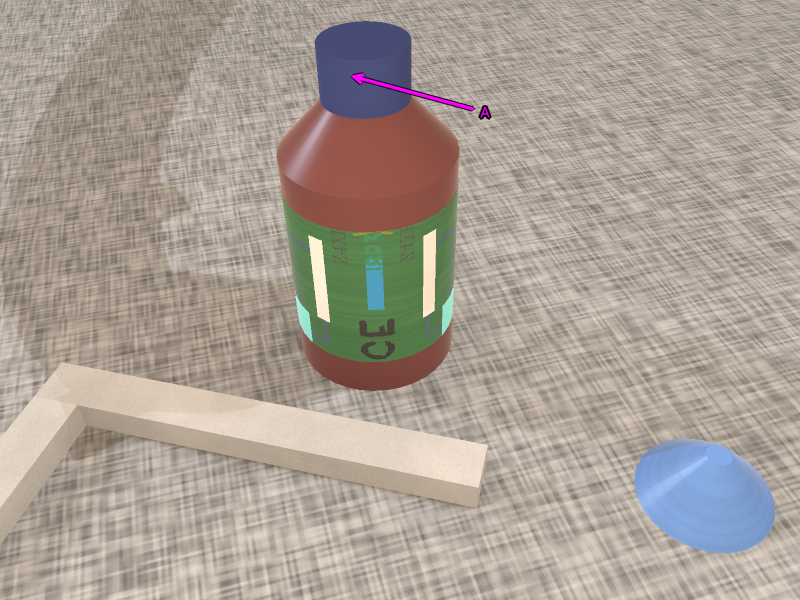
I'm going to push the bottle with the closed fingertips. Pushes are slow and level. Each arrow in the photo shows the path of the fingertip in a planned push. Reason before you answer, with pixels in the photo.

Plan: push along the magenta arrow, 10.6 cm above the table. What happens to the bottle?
Center of mass: [372, 233]
Path: [472, 108] to [354, 76]
The push is 10.6 cm up, and the edge of the base is 2.9 cm past the center of mass.
Tipping takes table friction over about 0.3, and most tables have more.
Answer: It starts to tip over.
